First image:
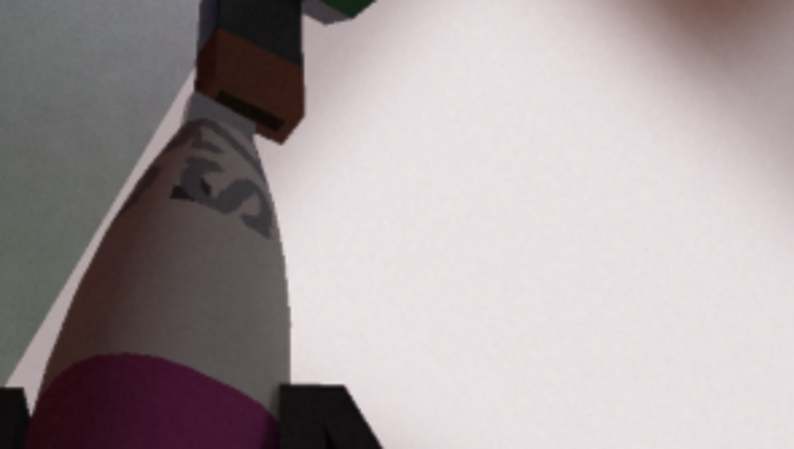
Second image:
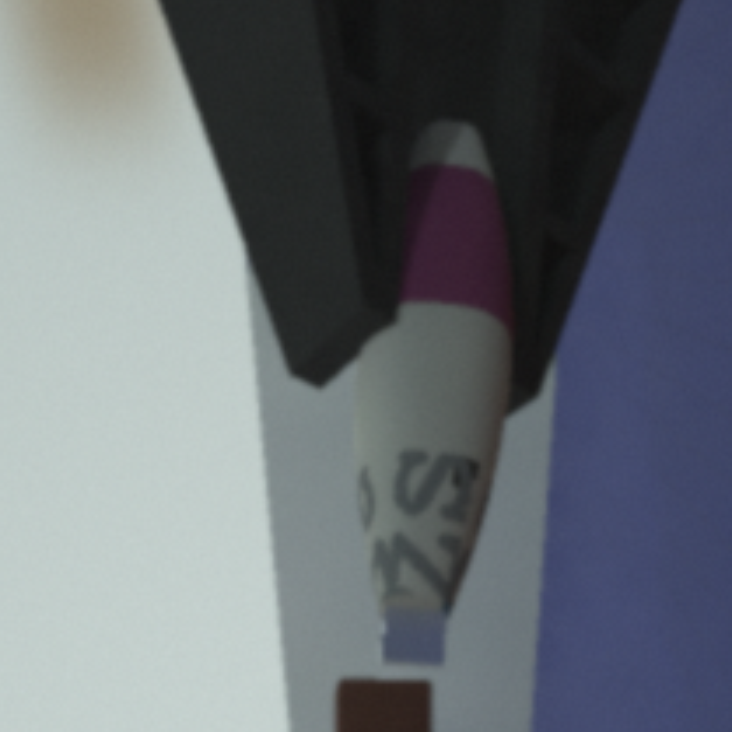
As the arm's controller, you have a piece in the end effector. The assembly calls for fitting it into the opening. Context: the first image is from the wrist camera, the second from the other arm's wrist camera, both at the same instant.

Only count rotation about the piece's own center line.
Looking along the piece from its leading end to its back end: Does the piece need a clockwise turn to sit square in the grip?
Yes

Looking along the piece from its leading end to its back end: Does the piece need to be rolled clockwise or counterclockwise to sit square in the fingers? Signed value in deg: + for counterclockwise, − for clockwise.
-32

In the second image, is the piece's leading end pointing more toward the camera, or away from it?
Toward

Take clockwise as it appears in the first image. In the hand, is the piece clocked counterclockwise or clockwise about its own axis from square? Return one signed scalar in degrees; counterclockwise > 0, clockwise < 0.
-32

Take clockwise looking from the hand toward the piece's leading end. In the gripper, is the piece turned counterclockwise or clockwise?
Clockwise
